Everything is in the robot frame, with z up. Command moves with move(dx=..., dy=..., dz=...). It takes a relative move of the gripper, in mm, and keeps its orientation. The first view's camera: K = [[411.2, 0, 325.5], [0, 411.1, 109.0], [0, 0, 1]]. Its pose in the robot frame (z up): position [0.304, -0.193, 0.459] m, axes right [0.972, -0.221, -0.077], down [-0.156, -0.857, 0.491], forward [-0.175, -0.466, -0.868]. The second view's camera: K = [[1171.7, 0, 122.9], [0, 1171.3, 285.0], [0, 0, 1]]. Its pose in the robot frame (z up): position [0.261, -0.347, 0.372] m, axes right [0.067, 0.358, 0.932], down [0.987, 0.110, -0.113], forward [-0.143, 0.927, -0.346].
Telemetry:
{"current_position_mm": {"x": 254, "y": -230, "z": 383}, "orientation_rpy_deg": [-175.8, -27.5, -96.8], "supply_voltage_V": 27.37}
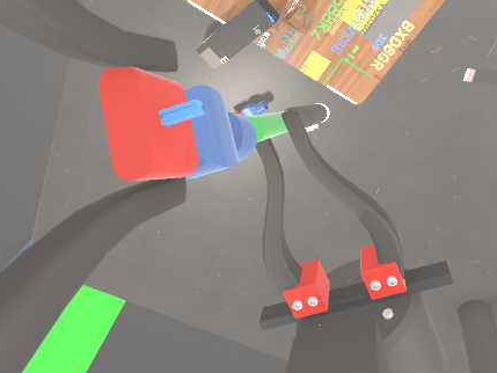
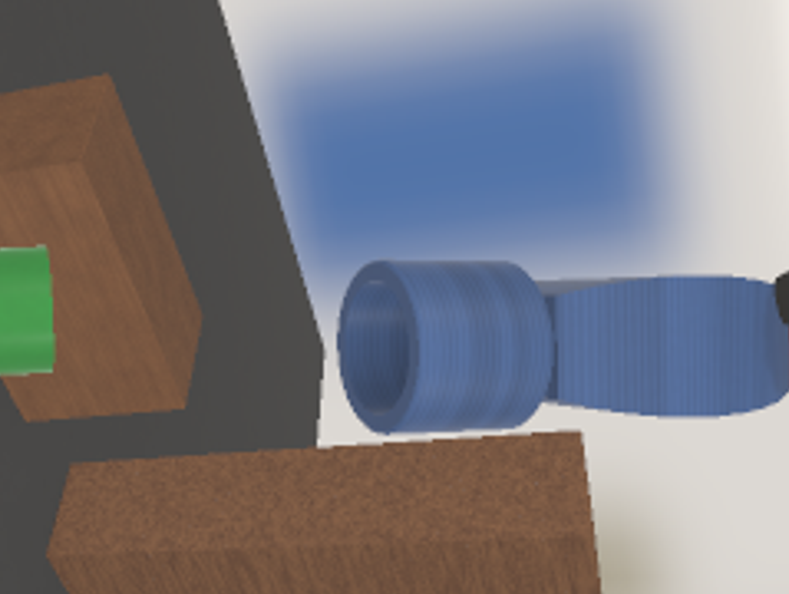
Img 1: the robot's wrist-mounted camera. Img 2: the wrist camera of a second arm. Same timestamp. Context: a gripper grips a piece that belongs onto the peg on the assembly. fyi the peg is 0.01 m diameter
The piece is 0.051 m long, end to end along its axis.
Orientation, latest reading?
[-175.8, -27.5, -96.8]
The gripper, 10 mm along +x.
move(dx=10, dy=0, dz=0)
